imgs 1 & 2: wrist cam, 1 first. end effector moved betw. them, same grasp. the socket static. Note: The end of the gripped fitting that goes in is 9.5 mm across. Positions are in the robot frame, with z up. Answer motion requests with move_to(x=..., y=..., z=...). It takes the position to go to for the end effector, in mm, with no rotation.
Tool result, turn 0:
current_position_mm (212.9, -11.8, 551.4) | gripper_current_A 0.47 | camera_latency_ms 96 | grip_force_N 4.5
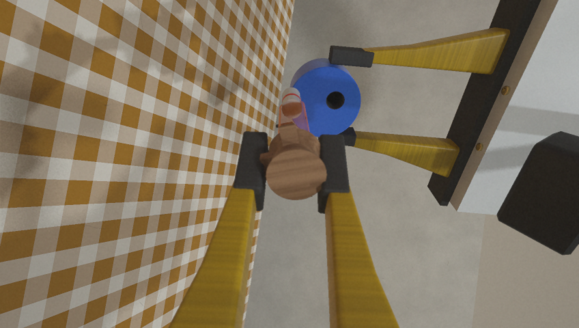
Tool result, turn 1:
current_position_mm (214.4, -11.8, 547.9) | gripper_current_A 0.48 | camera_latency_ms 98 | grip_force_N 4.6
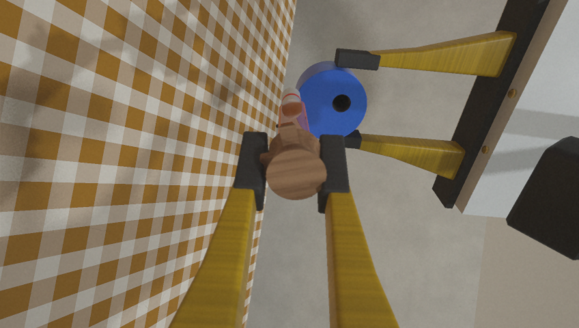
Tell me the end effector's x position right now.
214.4

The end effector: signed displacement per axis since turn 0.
(1.5, 0.0, -3.5)

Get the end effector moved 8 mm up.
move_to(x=214.4, y=-11.8, z=555.9)
